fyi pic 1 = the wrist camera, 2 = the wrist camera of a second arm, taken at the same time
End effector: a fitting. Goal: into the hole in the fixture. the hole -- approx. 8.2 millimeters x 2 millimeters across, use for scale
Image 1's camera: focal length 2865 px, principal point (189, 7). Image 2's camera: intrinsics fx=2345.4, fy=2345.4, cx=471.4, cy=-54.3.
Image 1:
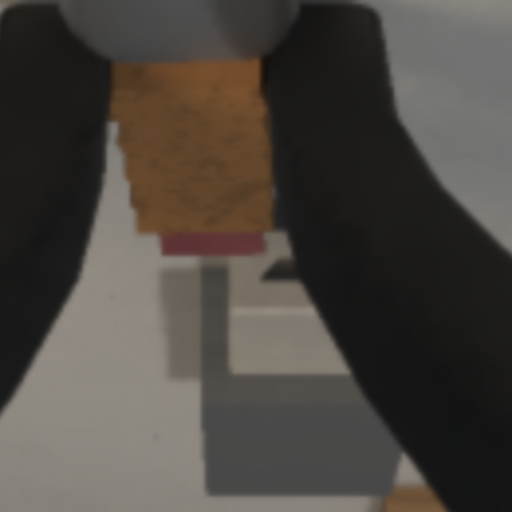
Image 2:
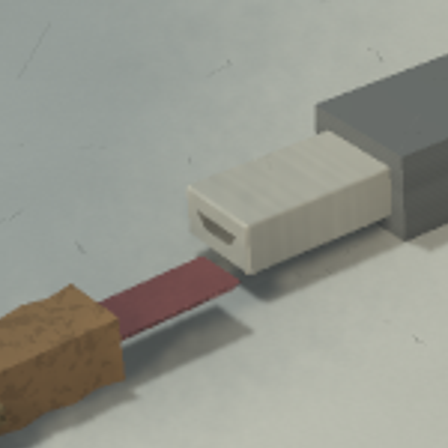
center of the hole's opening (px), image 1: (312, 269)
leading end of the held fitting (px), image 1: (213, 245)
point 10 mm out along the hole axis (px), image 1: (315, 235)
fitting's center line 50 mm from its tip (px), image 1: (183, 14)
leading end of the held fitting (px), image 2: (222, 274)
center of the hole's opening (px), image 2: (216, 230)
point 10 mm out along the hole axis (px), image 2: (145, 259)
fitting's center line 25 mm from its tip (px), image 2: (38, 358)
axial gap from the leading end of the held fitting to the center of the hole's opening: 4.4 mm
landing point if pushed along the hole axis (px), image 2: (253, 261)
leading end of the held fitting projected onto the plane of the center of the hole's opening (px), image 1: (214, 259)
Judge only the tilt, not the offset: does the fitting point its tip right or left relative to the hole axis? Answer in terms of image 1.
right
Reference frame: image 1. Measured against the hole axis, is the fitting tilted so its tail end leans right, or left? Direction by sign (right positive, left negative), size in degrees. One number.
-2
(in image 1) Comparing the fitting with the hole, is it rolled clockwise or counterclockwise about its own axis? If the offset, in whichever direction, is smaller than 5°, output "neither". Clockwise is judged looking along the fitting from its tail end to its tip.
neither
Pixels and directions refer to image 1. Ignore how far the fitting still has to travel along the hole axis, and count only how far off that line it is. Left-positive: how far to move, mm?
-7.7 mm
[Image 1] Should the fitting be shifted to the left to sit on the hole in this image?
No
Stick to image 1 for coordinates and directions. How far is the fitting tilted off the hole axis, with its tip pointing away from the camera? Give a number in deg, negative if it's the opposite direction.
-1
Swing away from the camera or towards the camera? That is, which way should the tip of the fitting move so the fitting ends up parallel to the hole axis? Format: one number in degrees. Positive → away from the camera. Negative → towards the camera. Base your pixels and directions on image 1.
1
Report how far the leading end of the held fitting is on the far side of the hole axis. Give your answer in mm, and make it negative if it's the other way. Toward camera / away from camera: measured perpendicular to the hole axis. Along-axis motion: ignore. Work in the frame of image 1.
0.6
